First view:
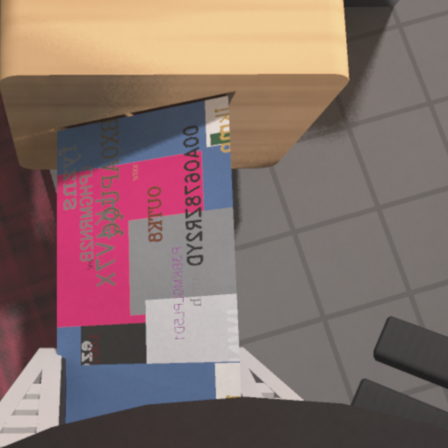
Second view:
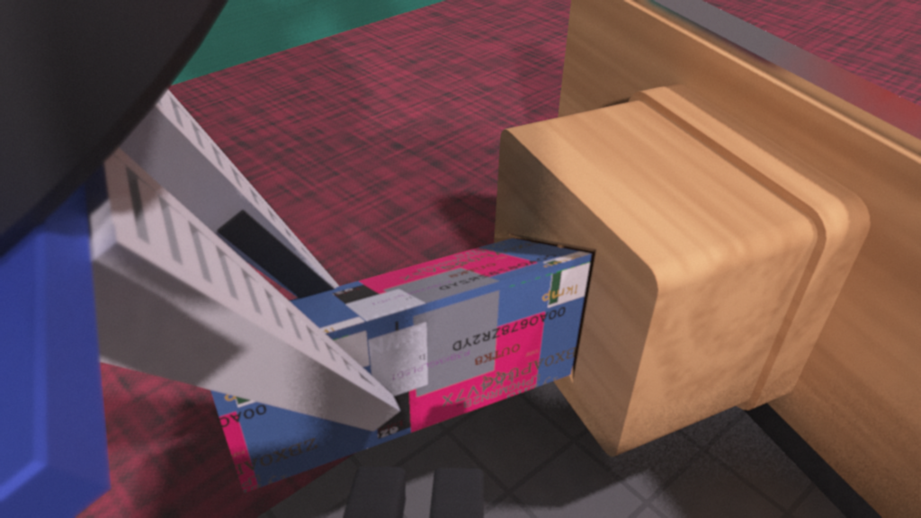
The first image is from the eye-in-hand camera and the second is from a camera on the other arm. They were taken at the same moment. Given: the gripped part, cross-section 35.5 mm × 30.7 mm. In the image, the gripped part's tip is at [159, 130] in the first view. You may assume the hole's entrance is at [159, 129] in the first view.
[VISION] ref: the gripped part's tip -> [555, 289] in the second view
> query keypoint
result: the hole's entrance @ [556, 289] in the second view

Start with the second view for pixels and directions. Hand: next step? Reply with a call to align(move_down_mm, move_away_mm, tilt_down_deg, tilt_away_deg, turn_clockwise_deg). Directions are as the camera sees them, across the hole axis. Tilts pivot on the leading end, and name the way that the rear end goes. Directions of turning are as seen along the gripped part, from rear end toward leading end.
align(0.0, 0.1, 0, 0, 0)
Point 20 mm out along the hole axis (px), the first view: [161, 227]
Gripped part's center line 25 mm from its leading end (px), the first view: [162, 253]
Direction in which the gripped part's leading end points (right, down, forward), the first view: [-0.01, -0.98, 0.18]
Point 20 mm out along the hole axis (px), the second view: [475, 314]
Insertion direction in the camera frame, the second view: [0.91, -0.25, 0.33]
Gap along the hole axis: 0.2 mm
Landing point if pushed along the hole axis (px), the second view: [556, 289]
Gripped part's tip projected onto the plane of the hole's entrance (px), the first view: [159, 129]
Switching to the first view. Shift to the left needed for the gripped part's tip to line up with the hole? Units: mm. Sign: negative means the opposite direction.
0.0
